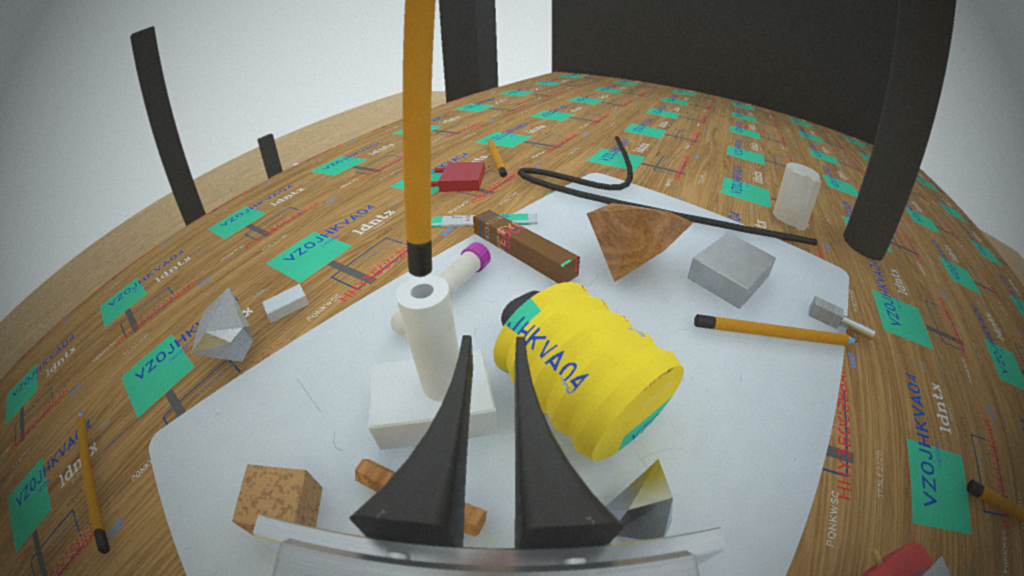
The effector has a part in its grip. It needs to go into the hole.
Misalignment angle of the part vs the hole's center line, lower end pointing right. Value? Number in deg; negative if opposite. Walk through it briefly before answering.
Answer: Lower end at (420, 272)
50 mm back along its center line: (416, 112)
If it were straight, that would be at (394, 115)
The difference has a component of 23.0 px right
At about 3.84 px/mm, that's 23.0 / 3.84 = 6.0 mm
Its top leans asin(6.0 / 50) = 7° that way, so its lower end points left
Answer: -7

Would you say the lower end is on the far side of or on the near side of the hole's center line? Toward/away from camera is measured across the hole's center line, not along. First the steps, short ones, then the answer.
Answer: Lower end at (420, 272), hole at (422, 291)
Gap along the axis ≈ 11.7 mm
Pushed straight in, it lands at (426, 300)
Its miss has a component of 10.4 px to the near side
Scale that way ≈ 1.81 px/mm
Offset = 10.4 / 1.81 = 5.7 mm
Answer: near side

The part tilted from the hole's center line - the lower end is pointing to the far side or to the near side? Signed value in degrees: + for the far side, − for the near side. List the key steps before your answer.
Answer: Lower end at (420, 272)
50 mm back along its center line: (416, 112)
If it were straight, that would be at (394, 115)
The difference has a component of 1.1 px to the far side
At about 0.77 px/mm, that's 1.1 / 0.77 = 1.4 mm
Its top leans asin(1.4 / 50) = 2° that way, so its lower end points to the near side
Answer: -2
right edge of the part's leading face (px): (429, 271)
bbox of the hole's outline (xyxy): [410, 283, 433, 298]
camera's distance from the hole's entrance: 13.8 cm
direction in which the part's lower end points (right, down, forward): [-0.08, 0.82, 0.57]
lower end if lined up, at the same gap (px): (416, 263)
